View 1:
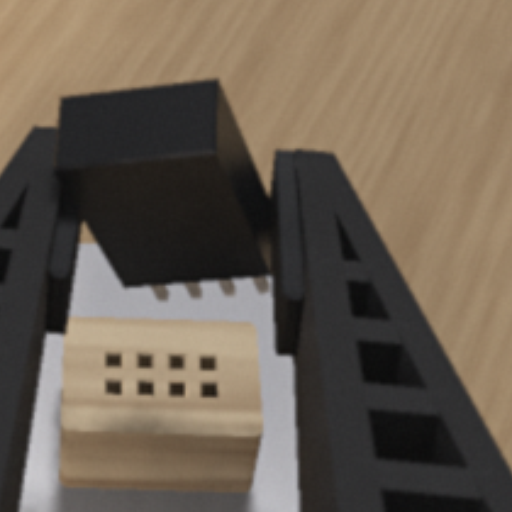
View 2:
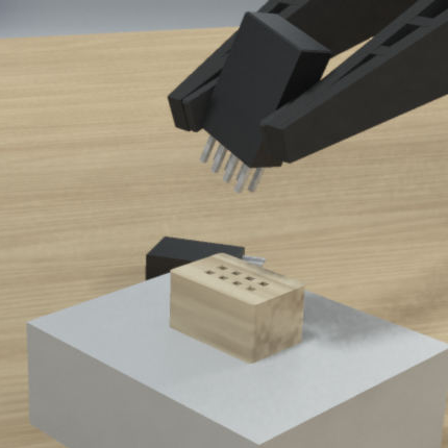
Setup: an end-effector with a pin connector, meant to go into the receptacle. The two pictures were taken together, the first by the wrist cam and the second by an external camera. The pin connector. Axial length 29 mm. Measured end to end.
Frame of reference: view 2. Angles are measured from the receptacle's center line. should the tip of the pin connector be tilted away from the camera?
no
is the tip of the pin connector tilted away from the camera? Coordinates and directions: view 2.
yes
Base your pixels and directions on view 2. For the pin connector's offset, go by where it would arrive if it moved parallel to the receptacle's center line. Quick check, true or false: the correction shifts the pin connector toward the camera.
True
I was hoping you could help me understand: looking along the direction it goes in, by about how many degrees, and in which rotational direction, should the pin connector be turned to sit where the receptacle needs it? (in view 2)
4° counterclockwise
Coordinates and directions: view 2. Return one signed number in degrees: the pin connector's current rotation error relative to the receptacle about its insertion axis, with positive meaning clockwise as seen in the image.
4
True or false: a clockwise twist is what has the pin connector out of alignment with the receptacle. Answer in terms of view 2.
True
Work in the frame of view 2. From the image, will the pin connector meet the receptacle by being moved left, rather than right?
No
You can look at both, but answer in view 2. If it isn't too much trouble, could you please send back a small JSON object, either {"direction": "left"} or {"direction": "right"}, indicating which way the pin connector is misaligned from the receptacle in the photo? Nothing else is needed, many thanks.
{"direction": "left"}
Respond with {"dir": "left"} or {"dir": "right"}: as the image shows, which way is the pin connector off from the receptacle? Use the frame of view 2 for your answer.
{"dir": "left"}
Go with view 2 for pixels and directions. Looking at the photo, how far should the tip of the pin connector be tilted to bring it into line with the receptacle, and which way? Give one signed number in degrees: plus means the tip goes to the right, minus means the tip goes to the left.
19°
